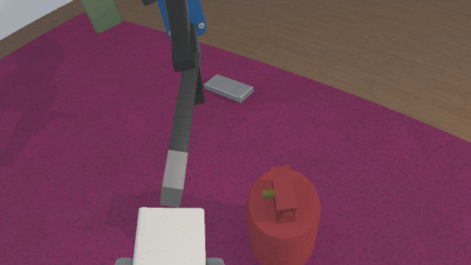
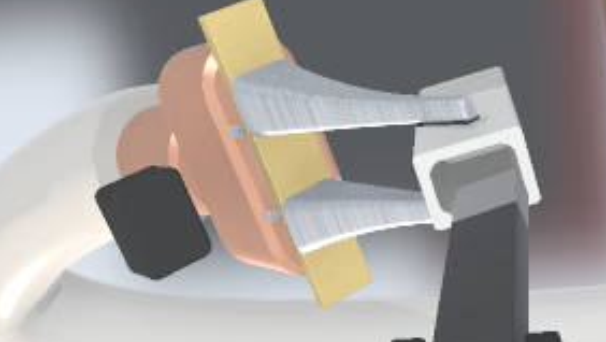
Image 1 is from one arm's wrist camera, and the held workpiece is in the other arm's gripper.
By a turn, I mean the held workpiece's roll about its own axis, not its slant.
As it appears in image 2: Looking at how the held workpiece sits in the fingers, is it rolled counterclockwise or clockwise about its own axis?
counterclockwise
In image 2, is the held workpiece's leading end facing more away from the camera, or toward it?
away
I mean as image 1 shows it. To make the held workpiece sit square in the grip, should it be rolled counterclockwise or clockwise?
counterclockwise
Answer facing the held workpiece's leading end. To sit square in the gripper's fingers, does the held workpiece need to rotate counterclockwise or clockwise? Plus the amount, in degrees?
counterclockwise, 20°
